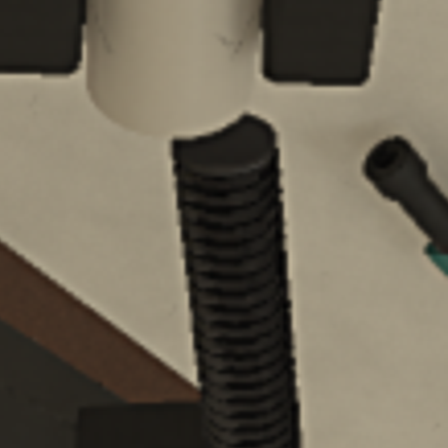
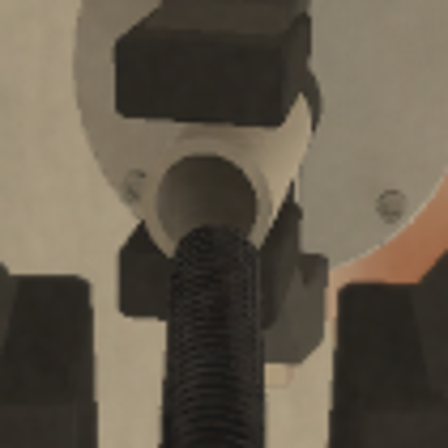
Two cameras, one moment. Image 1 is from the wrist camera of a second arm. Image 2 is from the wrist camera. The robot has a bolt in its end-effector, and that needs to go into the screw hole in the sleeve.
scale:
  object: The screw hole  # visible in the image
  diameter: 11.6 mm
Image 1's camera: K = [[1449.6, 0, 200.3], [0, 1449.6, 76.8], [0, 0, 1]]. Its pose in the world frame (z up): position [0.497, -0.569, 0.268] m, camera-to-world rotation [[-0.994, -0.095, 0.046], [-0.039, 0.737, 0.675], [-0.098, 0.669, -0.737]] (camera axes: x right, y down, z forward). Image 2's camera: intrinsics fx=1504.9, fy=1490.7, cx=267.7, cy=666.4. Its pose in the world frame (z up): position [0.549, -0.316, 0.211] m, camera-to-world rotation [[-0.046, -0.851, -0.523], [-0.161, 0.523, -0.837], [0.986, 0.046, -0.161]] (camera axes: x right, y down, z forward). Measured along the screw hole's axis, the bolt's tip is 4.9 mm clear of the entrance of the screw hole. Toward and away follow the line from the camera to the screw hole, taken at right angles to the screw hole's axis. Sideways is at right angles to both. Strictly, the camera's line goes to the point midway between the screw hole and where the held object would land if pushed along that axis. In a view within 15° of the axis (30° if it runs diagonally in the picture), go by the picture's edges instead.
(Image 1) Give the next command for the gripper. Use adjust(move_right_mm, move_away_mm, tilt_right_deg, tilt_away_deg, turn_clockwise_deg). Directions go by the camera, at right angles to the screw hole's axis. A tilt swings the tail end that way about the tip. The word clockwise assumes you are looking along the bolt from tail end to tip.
adjust(-5.0, 1.8, -8, 9, 0)
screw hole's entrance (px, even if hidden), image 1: [170, 80]
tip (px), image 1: [223, 138]
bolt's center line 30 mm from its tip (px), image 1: [247, 385]
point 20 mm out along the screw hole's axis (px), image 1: [164, 237]
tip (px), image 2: [215, 263]
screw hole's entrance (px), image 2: [206, 205]
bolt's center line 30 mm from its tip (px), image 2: [213, 397]
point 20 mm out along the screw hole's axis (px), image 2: [174, 257]
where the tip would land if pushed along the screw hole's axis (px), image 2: [222, 250]
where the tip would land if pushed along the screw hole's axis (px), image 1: [226, 97]
